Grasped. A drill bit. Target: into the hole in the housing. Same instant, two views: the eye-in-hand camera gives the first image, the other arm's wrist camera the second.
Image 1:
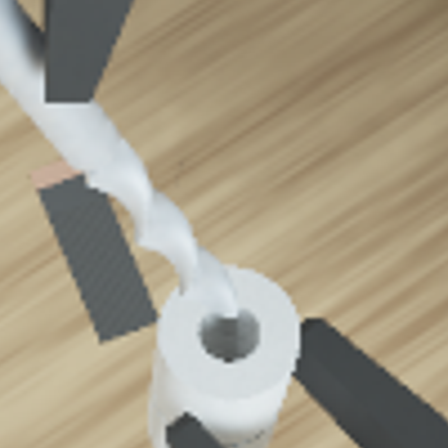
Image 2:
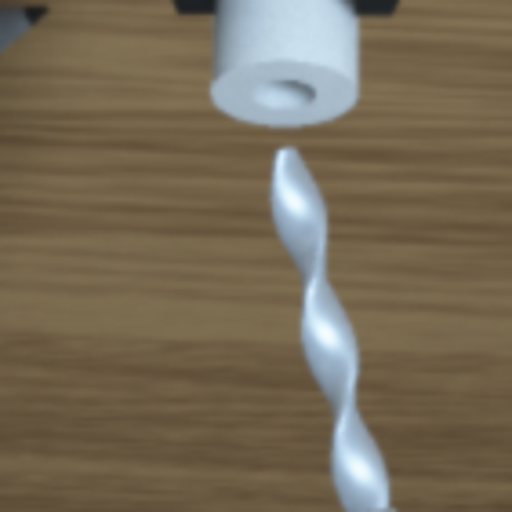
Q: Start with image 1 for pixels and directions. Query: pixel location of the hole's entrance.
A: (229, 332)
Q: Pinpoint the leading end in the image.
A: (218, 302)
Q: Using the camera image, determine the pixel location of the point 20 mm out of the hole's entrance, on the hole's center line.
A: (242, 273)
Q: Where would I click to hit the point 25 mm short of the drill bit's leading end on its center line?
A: (144, 209)
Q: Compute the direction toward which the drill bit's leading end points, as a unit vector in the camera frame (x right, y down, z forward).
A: [0.45, 0.38, 0.81]
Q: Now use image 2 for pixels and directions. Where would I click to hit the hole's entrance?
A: (284, 94)
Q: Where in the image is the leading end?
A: (285, 152)
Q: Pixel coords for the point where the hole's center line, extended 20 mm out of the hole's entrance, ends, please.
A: (282, 264)
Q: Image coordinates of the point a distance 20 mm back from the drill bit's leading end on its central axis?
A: (326, 330)
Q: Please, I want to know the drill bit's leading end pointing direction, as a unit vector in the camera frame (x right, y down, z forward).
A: [-0.22, -0.97, 0.12]
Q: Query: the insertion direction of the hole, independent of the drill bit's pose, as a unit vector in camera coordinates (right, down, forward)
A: [0.03, -0.92, 0.40]
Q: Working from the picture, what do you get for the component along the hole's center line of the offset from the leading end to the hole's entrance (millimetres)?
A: 6 mm
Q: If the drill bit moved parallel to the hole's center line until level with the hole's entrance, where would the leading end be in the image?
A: (285, 103)
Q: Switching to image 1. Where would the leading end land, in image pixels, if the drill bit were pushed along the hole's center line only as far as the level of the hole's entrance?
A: (215, 319)
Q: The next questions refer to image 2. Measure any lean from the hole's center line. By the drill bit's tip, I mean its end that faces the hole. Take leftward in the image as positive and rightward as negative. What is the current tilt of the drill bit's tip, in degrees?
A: 13°
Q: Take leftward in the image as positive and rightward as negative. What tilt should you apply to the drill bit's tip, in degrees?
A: -13°
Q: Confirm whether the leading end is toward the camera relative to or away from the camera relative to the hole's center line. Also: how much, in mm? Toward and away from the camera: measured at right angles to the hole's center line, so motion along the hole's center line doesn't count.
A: Away, 2 mm
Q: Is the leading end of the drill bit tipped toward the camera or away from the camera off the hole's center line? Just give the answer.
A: Toward
